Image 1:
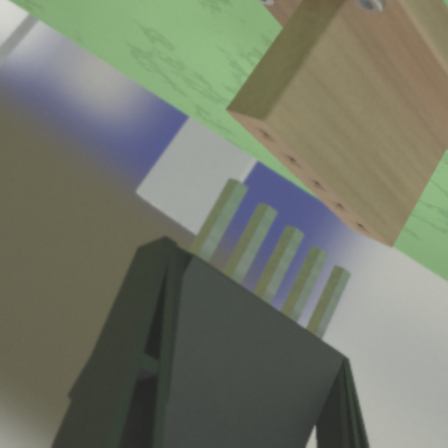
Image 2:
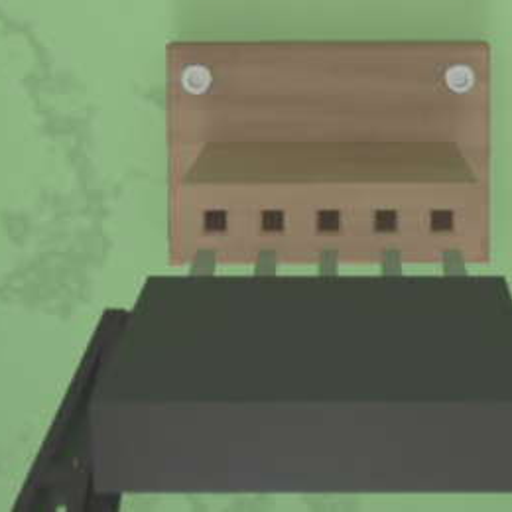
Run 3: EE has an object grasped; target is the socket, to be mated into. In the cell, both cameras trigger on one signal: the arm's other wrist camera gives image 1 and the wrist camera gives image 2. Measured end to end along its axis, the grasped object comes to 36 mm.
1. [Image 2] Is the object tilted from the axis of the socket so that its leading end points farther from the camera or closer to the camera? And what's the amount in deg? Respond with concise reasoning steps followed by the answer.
If it were straight, the object would be seen about 20° from end-on
It's seen about 27° from end-on
Its back end leans 27 - 20 = 7° farther from the camera, so its leading end points closer to the camera
So: Closer, 7°
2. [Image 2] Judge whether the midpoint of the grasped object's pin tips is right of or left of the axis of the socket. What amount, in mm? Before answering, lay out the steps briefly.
Leading end at (329, 257), socket at (329, 221)
Gap along the axis ≈ 8.7 mm
Pushed straight in, it lands at (329, 235)
Its miss has a component of 1.2 px right
Scale that way ≈ 7.1 px/mm
Offset = 1.2 / 7.1 = 0.2 mm
So: Right, 0.2 mm
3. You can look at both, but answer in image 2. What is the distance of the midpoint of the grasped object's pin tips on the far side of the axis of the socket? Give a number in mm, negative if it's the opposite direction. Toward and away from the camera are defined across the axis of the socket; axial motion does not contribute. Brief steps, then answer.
Image 2: leading end at (329, 257), socket at (329, 221)
Image 1: leading end at (295, 229), socket at (314, 183)
Let g be the gap along the axis, d the offset away from image 2's camera, and s the offset to the right in image 2
s ≈ 0.2 mm
In image 2 it looks 4.5 mm out along the axis: 0.31 g + 0.95 d = 4.5
In image 1 it looks 8.3 mm out along the axis: 0.98 g - 0.13 d - 0.14 s = 8.3
Solving: g = 8.7 mm, d = 1.9 mm
So: 1.9
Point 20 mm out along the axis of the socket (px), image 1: (252, 284)
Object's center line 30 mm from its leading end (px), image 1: (206, 408)
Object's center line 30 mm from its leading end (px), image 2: (321, 405)
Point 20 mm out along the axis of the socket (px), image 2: (327, 276)
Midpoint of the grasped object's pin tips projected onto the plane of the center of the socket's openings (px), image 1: (321, 186)
